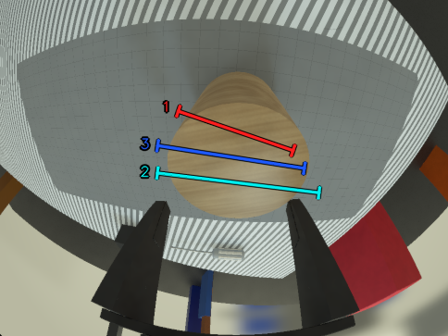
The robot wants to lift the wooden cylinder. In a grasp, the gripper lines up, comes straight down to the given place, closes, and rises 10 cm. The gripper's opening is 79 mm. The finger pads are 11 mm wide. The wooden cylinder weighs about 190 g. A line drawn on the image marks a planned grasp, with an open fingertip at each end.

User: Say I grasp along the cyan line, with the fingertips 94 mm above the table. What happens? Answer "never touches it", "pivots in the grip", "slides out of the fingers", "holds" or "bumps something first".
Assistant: never touches it
